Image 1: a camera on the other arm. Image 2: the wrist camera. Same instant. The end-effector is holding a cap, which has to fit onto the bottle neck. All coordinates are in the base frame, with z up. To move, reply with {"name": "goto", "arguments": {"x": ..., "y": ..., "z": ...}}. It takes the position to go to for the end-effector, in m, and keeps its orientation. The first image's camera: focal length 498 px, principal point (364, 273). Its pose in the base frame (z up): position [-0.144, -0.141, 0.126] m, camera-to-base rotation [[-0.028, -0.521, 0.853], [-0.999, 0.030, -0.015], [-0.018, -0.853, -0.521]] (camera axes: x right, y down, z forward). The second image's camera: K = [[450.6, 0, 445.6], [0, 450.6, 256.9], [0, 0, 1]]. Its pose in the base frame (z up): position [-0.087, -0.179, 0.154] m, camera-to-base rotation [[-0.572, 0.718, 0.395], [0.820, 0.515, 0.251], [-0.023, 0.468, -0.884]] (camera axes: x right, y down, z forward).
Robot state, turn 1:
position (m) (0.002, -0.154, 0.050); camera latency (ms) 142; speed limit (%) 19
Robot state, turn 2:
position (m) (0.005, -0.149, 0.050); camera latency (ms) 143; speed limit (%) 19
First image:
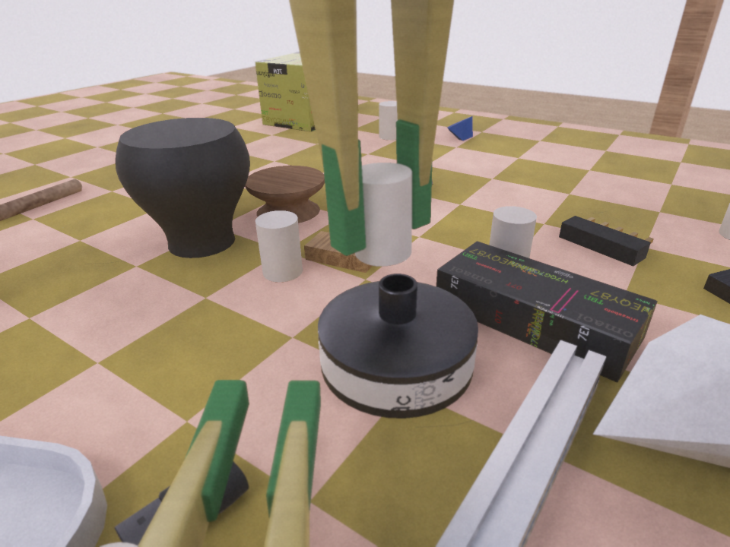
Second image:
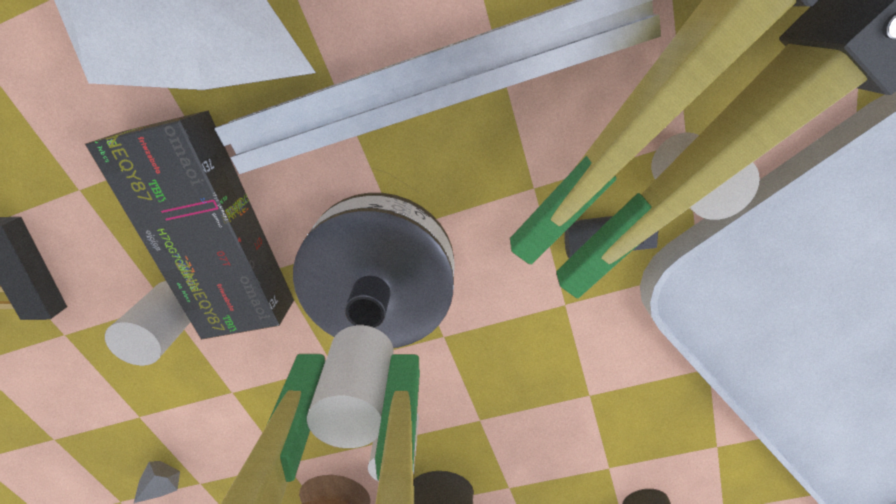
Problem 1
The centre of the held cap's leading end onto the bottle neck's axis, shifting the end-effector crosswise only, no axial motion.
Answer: {"name": "goto", "arguments": {"x": -0.001, "y": -0.154, "z": 0.050}}

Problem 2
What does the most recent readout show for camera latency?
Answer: 143 ms
